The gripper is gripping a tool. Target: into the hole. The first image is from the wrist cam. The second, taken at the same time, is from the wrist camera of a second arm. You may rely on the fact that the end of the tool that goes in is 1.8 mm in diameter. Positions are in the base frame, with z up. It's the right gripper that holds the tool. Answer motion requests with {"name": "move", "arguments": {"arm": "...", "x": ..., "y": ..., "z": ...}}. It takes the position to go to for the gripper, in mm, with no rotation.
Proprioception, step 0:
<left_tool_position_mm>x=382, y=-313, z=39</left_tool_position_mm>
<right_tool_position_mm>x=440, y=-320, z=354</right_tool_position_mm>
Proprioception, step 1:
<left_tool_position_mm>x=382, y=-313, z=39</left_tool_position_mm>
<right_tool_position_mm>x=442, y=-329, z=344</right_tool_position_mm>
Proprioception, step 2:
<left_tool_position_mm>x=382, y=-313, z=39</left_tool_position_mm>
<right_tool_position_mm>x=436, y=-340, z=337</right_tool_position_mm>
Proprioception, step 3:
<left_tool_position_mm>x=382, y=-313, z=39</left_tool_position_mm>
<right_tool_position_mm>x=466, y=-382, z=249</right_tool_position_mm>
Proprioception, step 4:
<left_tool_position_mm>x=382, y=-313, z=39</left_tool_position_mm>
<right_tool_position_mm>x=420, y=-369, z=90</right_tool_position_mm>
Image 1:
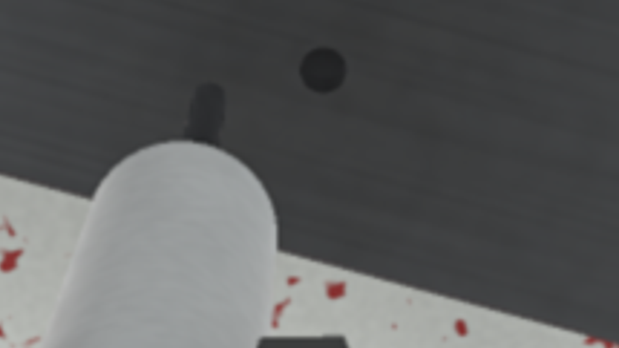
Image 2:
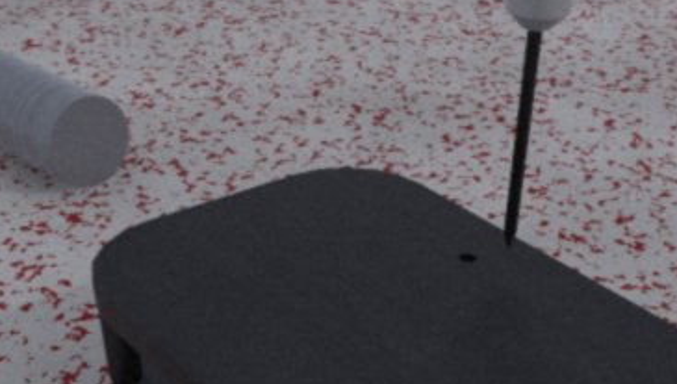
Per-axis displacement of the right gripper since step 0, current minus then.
x=-20, y=-49, z=-264

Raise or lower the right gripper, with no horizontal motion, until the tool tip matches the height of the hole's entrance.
{"name": "move", "arguments": {"arm": "right", "x": 420, "y": -369, "z": 87}}

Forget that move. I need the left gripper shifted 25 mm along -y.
{"name": "move", "arguments": {"arm": "left", "x": 382, "y": -338, "z": 39}}
